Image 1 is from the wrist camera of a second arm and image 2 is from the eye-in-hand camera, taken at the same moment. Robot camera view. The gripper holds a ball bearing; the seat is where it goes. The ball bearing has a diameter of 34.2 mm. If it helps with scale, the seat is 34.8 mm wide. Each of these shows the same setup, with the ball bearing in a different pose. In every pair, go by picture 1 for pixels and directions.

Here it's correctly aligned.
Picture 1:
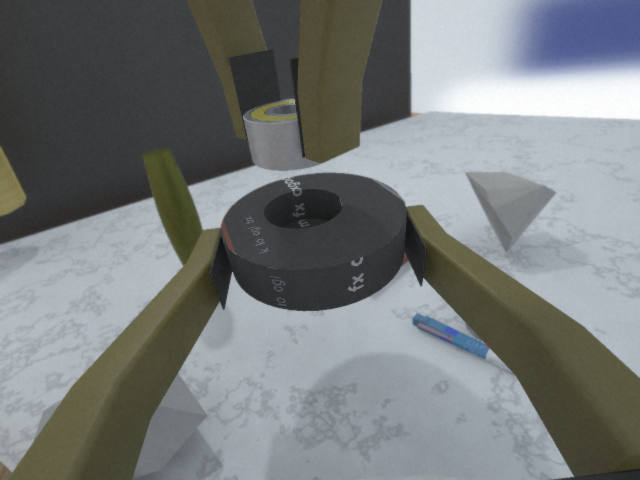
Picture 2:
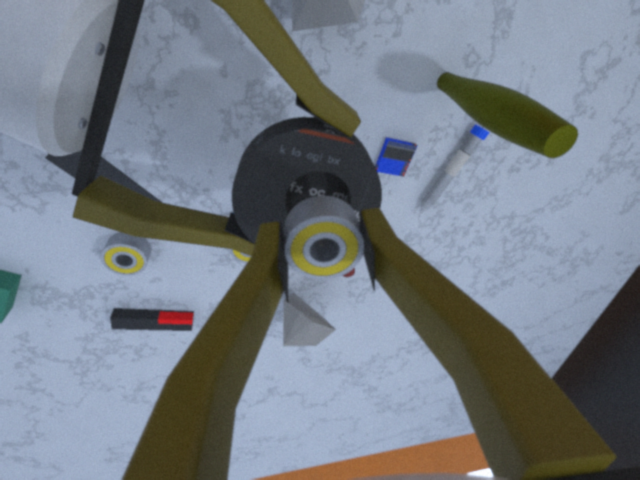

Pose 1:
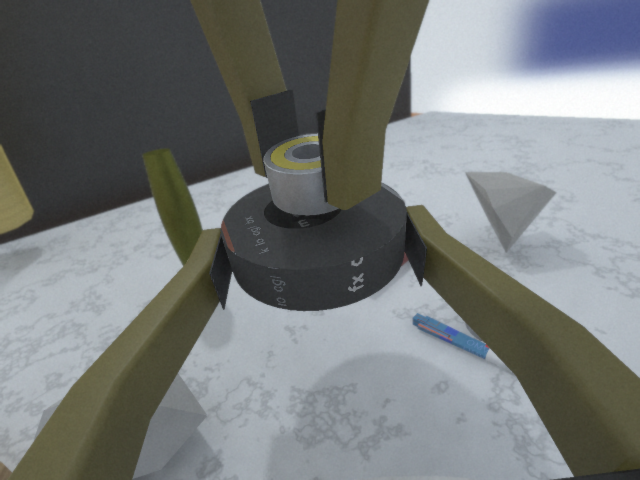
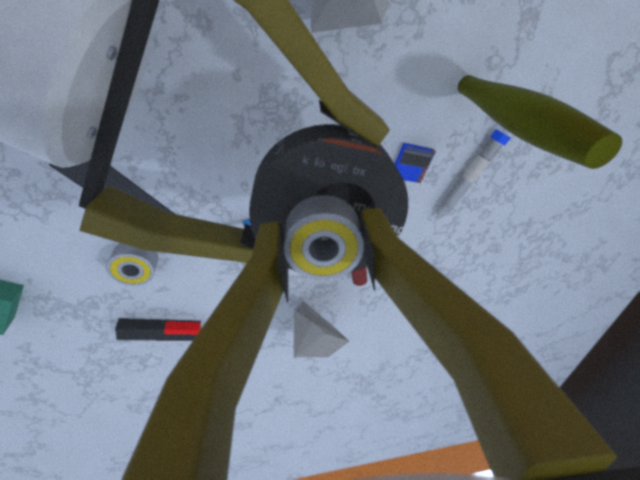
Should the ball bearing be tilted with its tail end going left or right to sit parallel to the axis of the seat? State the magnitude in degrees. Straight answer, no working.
Right, 1°
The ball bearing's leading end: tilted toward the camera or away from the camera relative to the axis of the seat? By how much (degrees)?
Away, 4°
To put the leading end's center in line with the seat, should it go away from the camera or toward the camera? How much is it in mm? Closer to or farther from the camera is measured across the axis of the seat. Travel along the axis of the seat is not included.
Away, 8.0 mm
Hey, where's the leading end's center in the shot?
[314, 190]
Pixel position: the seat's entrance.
[303, 206]

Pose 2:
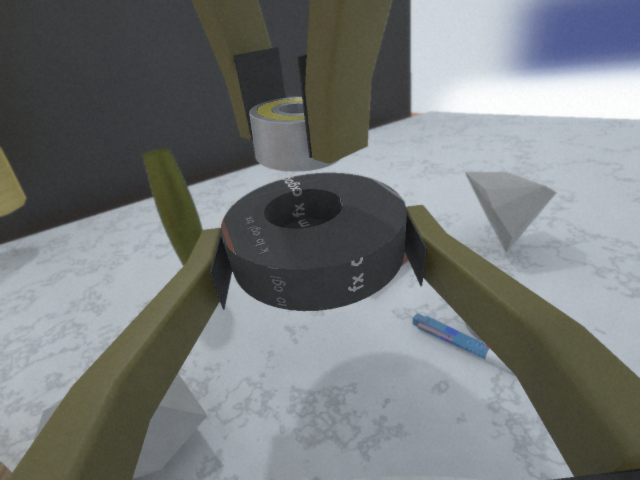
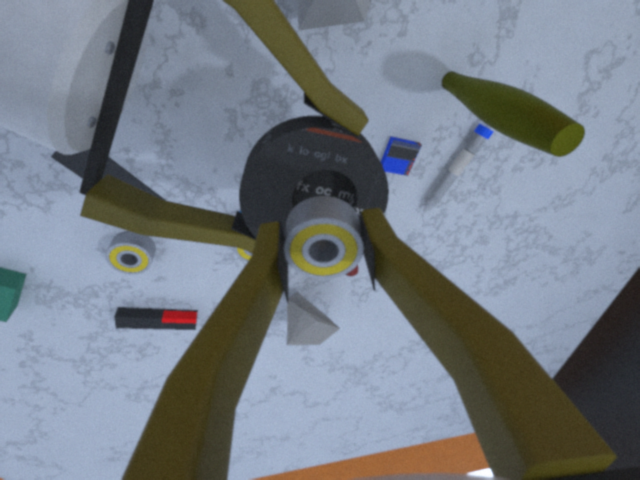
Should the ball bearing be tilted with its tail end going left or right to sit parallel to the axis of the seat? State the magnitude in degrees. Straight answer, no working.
Left, 4°
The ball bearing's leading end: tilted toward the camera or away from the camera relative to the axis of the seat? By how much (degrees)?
Away, 2°
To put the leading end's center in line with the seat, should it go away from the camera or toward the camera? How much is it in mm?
Away, 2.6 mm
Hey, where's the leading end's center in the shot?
[299, 153]
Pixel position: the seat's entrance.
[303, 206]

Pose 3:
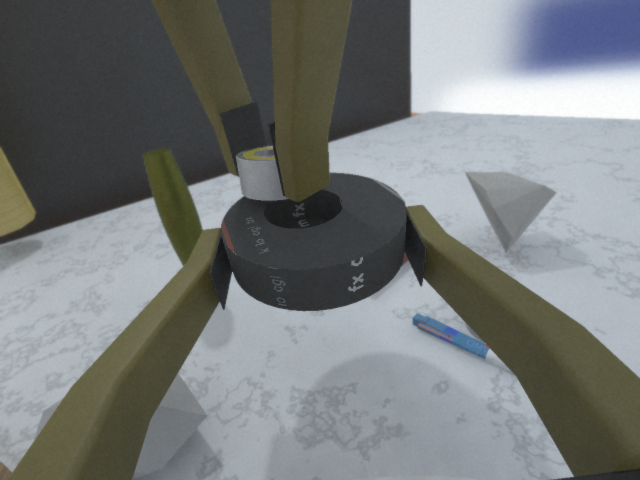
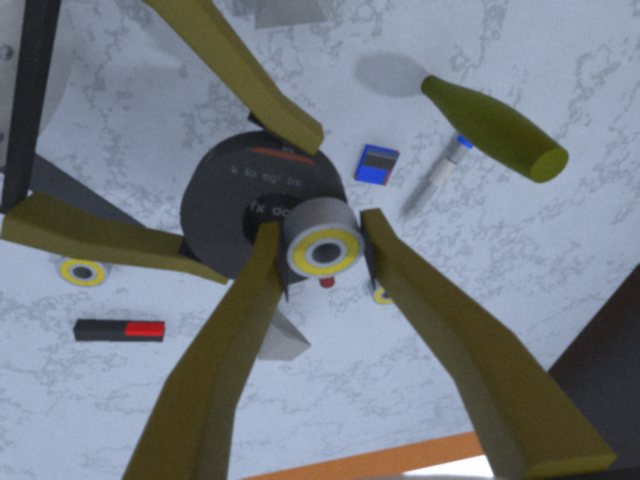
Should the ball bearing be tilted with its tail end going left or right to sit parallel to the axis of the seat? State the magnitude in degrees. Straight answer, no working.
Left, 4°
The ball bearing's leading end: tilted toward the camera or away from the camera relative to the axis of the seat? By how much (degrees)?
Toward, 8°
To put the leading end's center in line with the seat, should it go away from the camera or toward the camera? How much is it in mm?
Toward, 16.3 mm
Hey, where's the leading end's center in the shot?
[278, 188]
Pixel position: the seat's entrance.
[303, 206]

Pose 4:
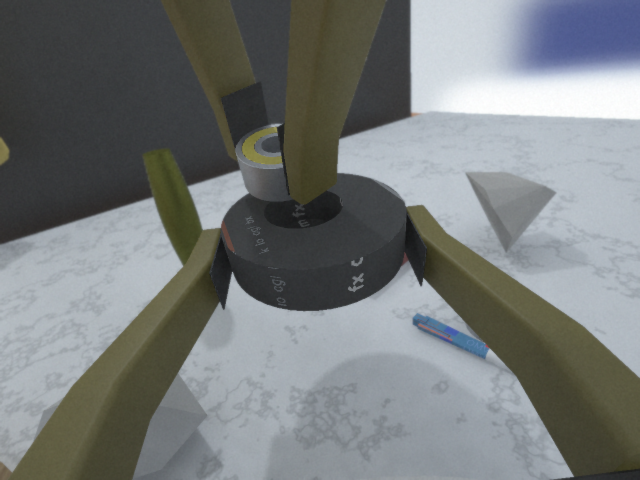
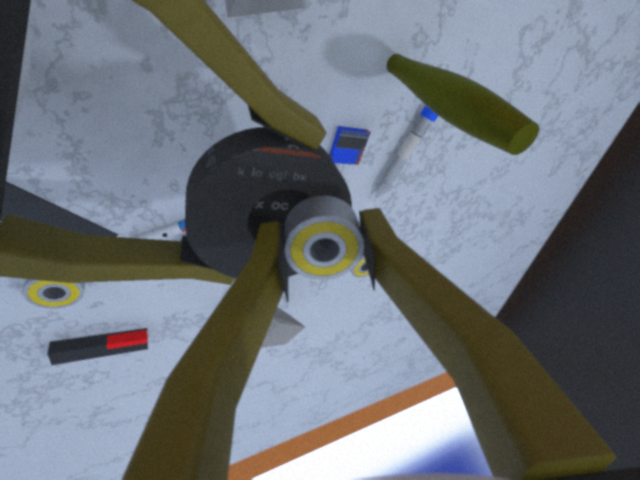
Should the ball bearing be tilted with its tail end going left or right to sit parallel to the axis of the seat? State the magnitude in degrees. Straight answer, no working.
0°
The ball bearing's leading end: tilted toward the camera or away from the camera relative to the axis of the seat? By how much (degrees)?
Away, 13°
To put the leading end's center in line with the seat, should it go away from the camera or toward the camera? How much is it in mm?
Toward, 13.6 mm
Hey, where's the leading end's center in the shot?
[281, 176]
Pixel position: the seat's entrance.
[303, 206]

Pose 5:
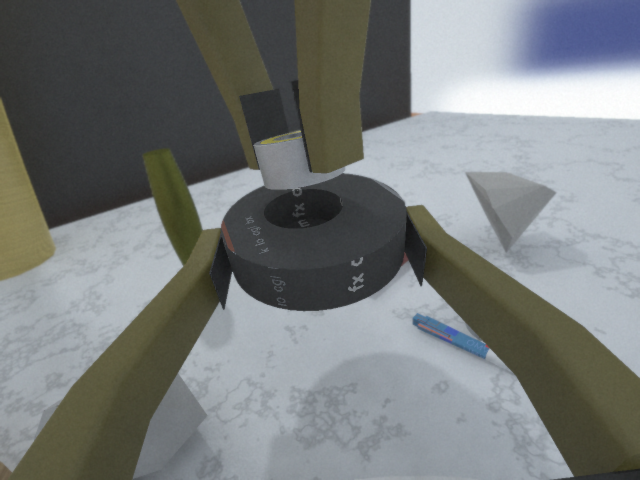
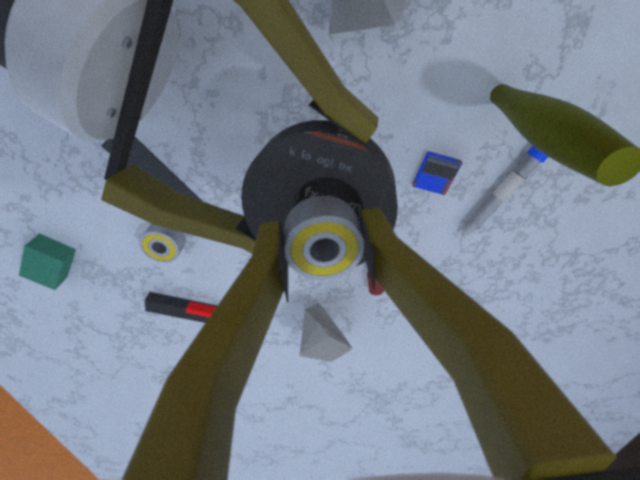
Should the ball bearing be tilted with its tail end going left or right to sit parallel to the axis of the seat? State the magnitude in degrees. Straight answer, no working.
Right, 5°
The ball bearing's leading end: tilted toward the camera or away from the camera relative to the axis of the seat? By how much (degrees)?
Toward, 12°
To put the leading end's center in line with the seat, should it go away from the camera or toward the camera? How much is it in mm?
Toward, 0.1 mm
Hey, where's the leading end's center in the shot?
[304, 176]
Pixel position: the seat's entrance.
[303, 206]
